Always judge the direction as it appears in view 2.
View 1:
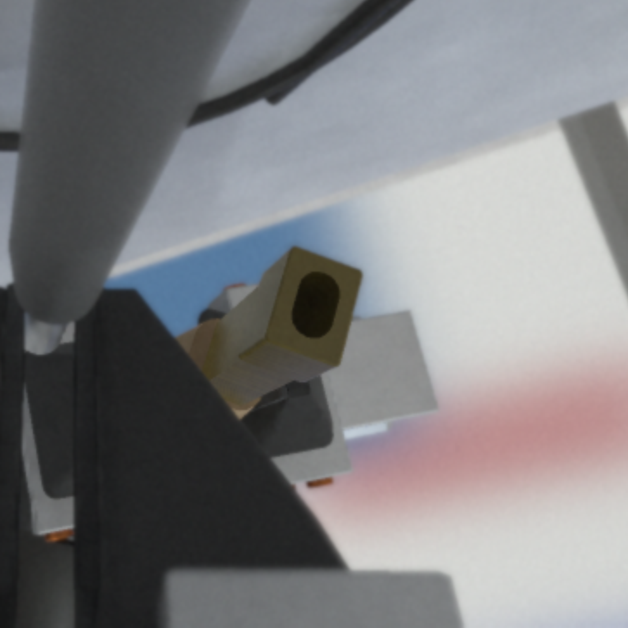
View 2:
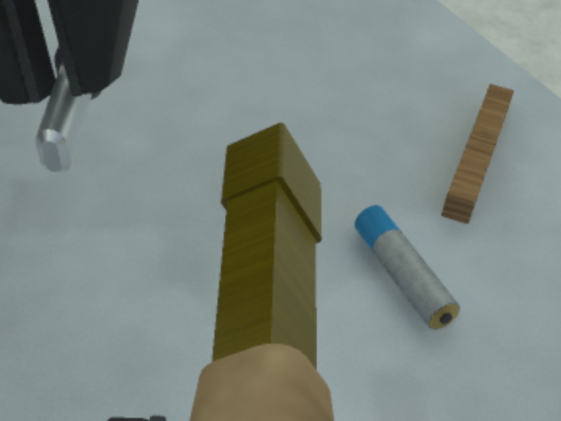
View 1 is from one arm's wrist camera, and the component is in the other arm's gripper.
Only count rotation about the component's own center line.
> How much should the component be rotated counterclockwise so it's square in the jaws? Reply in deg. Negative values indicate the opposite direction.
-30.2
